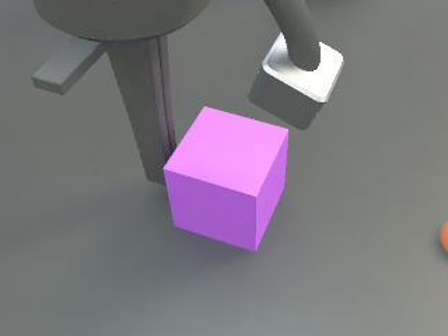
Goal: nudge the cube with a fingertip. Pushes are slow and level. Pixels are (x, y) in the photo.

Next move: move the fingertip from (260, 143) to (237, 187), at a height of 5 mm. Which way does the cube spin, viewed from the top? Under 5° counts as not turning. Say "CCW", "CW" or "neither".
neither
